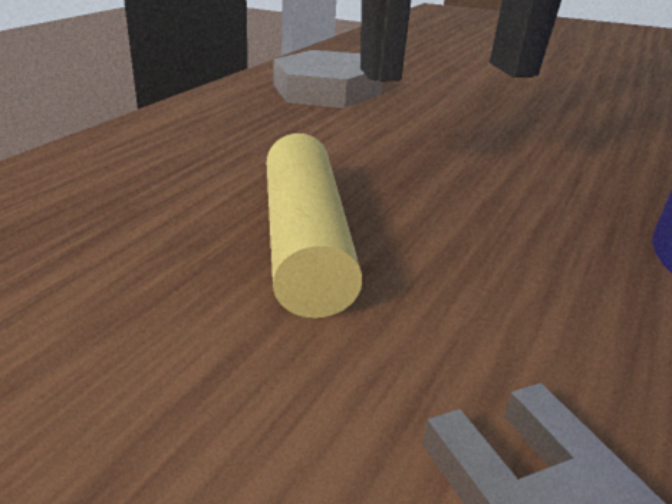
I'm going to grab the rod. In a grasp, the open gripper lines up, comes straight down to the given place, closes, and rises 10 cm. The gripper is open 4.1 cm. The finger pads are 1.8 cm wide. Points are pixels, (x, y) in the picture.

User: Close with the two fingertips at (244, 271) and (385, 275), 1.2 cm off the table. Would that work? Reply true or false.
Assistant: true
